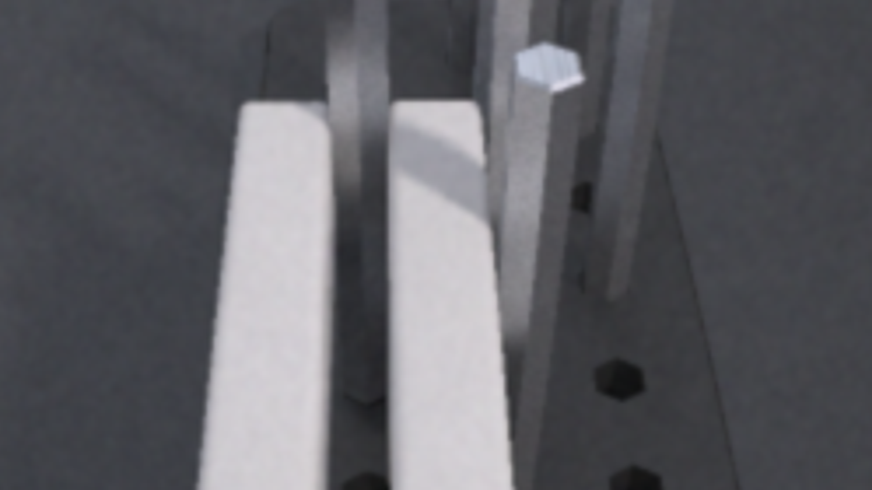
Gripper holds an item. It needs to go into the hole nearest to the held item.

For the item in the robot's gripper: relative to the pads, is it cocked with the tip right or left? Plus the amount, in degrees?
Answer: 0°
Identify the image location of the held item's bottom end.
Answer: [366, 385]
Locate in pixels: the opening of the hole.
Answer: [369, 384]
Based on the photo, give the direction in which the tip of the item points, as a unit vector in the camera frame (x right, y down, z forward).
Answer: [0.02, 0.74, 0.67]
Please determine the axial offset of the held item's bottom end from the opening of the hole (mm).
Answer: 1.1 mm
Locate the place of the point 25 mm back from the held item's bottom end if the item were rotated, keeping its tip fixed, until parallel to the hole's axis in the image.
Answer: [362, 238]
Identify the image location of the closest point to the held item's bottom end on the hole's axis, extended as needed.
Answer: [369, 378]
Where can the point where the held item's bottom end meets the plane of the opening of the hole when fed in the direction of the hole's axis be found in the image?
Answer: [366, 390]
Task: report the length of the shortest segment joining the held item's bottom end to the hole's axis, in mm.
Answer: 1.0 mm
